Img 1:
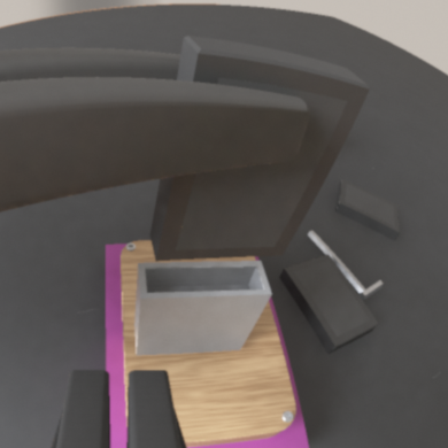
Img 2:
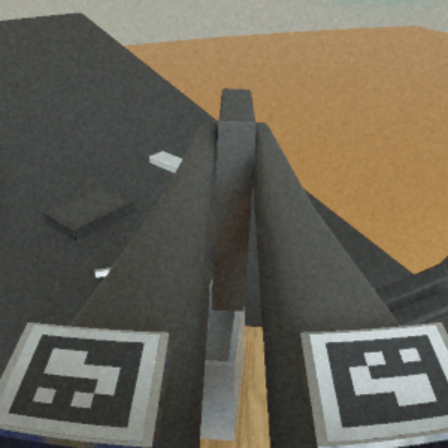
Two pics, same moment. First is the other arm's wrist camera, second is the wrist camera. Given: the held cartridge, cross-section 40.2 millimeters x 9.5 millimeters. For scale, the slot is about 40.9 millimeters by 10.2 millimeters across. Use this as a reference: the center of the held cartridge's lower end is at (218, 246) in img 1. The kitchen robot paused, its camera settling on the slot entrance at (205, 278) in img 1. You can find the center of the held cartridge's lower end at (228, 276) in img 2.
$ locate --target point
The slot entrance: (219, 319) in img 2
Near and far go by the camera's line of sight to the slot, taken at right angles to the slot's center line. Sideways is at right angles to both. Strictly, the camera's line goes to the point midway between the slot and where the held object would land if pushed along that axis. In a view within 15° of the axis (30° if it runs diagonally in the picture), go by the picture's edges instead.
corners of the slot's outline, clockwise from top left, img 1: (145, 268), (256, 265), (263, 288), (147, 292)
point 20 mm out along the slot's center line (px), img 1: (216, 237)
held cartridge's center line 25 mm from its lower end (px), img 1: (243, 181)
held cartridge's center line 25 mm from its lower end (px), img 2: (231, 208)
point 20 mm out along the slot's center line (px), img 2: (218, 274)
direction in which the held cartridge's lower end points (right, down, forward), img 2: [-0.05, 0.96, 0.26]
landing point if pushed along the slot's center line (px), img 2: (228, 320)
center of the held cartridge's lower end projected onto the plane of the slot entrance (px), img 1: (206, 286)
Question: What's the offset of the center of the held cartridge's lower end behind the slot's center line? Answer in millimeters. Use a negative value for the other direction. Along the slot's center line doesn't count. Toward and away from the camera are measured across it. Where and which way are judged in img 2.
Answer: -0.6
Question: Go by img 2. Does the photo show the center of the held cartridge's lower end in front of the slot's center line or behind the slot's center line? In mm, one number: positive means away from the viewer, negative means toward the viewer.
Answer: -0.6
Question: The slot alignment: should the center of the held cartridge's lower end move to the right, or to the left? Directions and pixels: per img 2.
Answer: left
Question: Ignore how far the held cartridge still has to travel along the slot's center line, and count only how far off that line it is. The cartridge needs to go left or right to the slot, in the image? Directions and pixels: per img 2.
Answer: Left
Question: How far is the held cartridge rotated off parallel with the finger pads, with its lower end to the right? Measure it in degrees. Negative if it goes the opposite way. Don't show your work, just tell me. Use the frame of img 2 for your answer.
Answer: -3
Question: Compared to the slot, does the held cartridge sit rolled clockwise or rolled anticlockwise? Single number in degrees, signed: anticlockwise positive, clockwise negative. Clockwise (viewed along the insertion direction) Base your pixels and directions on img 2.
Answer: 5
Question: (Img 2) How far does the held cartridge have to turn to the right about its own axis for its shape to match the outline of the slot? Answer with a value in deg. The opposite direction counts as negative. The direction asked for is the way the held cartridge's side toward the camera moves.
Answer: -5
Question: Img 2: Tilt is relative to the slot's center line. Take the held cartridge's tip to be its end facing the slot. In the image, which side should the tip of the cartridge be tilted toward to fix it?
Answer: Right
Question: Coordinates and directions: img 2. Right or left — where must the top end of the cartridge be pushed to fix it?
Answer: It must be pushed to the left.
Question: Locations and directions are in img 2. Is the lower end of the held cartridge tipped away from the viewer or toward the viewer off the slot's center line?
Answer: toward
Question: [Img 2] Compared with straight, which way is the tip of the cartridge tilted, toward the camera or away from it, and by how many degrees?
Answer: Toward the camera, 3°
